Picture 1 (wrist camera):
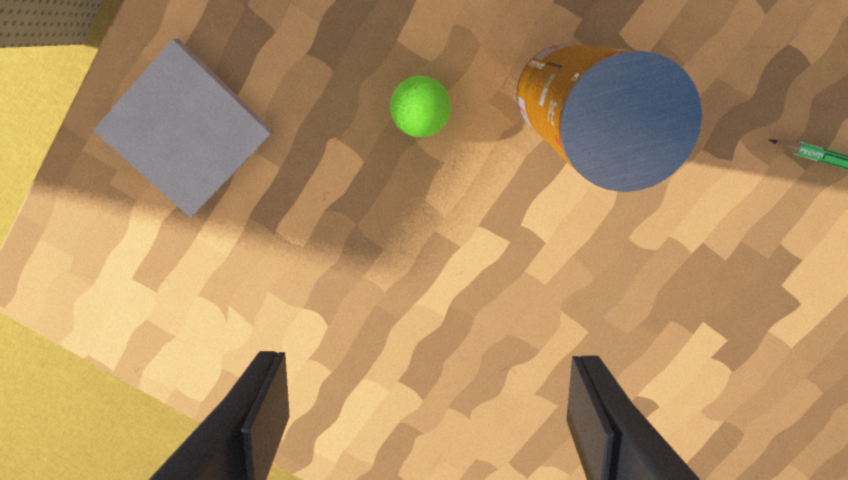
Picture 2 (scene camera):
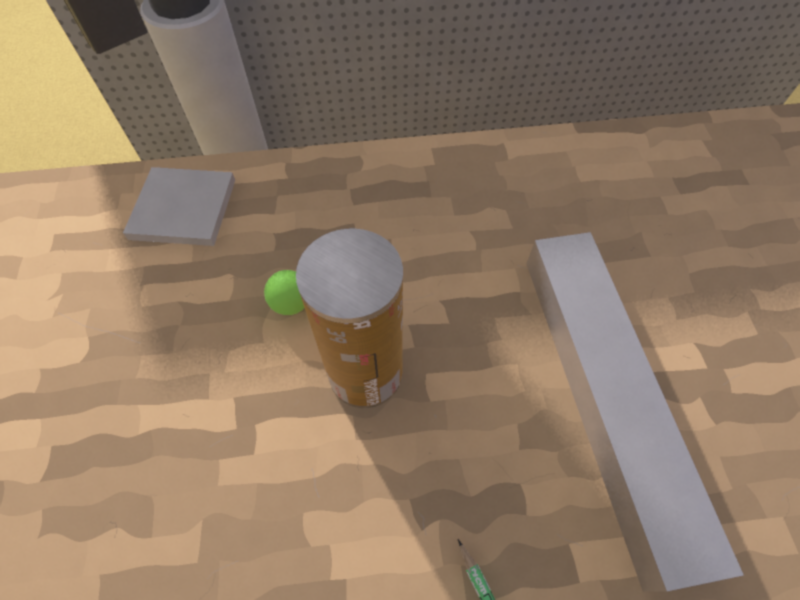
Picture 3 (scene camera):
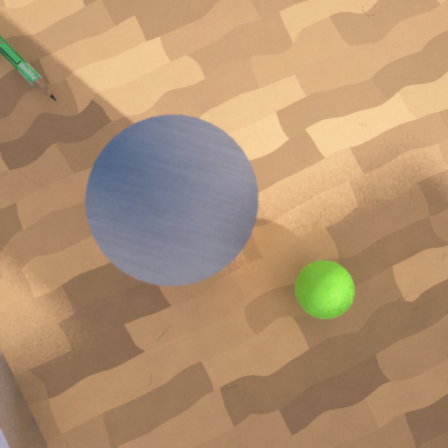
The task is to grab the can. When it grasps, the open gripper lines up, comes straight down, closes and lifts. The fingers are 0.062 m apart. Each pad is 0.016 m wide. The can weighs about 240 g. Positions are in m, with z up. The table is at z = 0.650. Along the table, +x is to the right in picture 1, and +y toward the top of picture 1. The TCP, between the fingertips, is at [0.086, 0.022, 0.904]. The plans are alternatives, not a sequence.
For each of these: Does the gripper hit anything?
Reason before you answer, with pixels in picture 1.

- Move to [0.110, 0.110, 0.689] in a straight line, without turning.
Path of the gripper's tip: [428, 386] to [479, 3]
Height above the table: 0.254 m to 0.039 m
After 0.131 m, a finger hits the can at [561, 117].
Answer: Yes

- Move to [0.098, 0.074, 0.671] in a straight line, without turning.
Path of the gripper's tip: [428, 386] to [452, 74]
Height above the table: 0.254 m to 0.021 m
After 0.158 m, a finger hits the can at [561, 123].
Answer: Yes

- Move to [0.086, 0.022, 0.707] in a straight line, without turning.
Path of the gripper's tip: [428, 386] to [430, 182]
Height above the table: 0.254 m to 0.057 m
Nothing is in the way.
Answer: No

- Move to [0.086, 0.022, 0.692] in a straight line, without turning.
Path of the gripper's tip: [428, 386] to [430, 176]
Height above the table: 0.254 m to 0.042 m
Nothing is in the way.
Answer: No

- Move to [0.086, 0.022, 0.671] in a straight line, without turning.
Path of the gripper's tip: [428, 386] to [430, 168]
Height above the table: 0.254 m to 0.021 m
Nothing is in the way.
Answer: No
